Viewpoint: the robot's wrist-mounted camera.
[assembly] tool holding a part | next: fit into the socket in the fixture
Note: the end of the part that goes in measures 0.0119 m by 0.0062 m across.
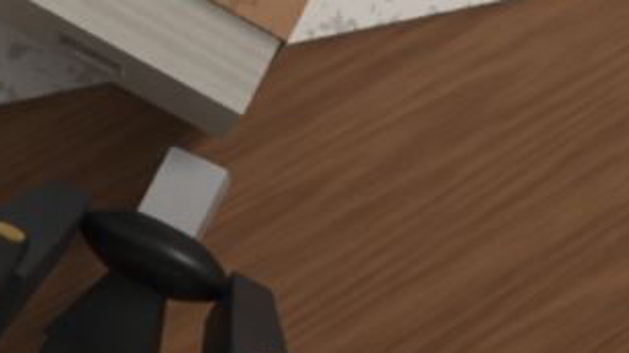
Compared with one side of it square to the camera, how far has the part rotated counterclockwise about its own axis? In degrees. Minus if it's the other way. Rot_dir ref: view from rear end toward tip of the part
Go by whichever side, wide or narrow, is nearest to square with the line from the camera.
14.9

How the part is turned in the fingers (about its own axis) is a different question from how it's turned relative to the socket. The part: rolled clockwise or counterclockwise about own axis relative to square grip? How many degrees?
17.1° counterclockwise

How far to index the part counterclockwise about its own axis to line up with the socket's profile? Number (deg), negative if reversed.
-17.1

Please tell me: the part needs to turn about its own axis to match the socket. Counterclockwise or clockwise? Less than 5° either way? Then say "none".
clockwise

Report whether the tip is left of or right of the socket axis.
right

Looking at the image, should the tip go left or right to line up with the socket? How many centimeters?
2.83 cm left

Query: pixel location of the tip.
[202, 162]

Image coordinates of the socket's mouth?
[89, 55]

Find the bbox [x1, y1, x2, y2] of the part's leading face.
[173, 146, 230, 178]

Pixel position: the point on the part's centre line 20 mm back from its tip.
[153, 256]

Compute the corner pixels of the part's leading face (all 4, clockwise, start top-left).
[173, 146], [227, 170], [230, 178], [179, 155]

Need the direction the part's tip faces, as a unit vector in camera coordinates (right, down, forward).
[0.44, -0.88, 0.17]

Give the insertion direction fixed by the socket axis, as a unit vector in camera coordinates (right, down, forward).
[0.44, -0.88, 0.17]

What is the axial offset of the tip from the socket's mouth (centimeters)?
0.85

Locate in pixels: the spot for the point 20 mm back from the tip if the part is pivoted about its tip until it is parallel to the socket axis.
[153, 256]

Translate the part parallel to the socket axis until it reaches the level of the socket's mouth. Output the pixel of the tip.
[222, 124]

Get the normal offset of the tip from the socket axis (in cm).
2.85
